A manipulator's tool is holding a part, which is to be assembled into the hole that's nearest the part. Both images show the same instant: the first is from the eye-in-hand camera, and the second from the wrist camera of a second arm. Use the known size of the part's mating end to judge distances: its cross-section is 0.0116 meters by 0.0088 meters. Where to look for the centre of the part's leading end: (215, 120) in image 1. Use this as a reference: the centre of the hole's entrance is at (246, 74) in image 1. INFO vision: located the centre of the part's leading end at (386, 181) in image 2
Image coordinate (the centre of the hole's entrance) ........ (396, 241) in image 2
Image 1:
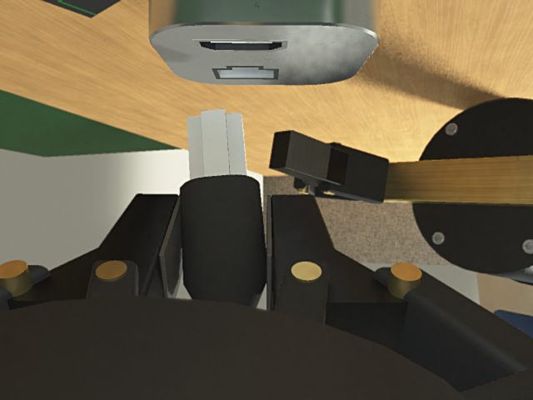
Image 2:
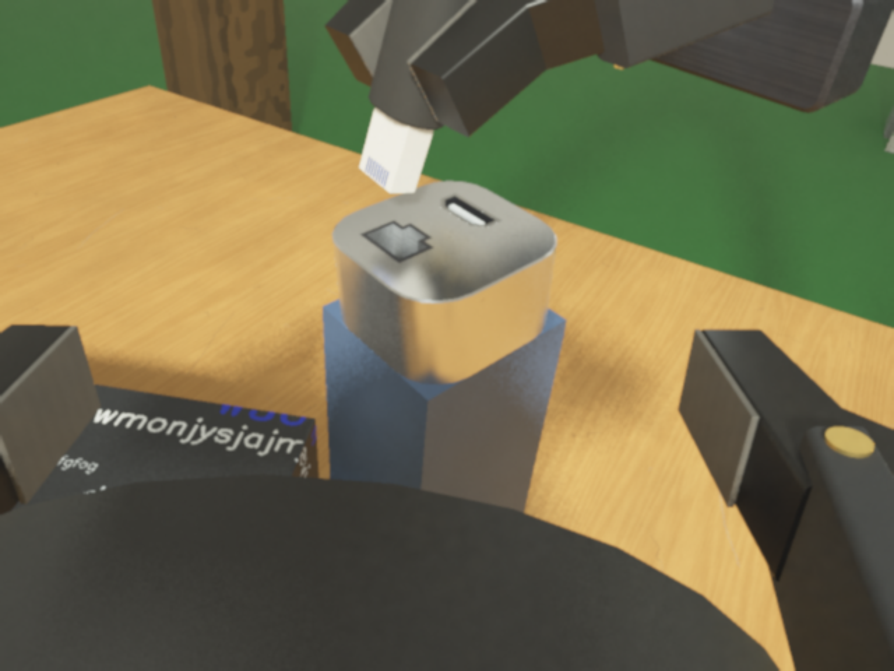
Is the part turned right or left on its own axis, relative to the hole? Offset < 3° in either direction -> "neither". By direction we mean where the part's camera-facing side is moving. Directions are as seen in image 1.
neither
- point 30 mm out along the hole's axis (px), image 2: (390, 106)
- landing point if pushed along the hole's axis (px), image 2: (388, 224)
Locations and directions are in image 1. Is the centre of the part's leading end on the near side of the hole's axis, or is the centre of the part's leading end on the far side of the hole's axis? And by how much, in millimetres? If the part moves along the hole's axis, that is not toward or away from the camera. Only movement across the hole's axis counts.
near side, 2.1 mm
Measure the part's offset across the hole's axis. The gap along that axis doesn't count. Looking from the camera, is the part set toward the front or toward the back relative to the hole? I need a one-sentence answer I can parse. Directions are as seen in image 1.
It is set toward the front.
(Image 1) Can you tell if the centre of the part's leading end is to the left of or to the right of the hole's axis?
left
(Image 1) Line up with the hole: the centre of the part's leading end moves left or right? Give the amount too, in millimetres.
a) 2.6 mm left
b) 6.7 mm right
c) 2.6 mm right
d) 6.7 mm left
b
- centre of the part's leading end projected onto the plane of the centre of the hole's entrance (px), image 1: (215, 70)
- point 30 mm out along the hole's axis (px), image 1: (245, 208)
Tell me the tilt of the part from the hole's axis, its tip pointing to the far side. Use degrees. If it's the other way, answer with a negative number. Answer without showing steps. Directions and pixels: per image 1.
18
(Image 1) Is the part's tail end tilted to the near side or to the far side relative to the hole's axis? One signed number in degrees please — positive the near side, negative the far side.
18
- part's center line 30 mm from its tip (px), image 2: (427, 38)
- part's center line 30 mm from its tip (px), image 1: (224, 256)
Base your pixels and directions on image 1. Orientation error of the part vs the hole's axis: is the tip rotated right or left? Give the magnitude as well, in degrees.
left, 4°
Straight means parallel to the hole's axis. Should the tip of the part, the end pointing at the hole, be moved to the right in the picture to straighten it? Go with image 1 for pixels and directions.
Yes
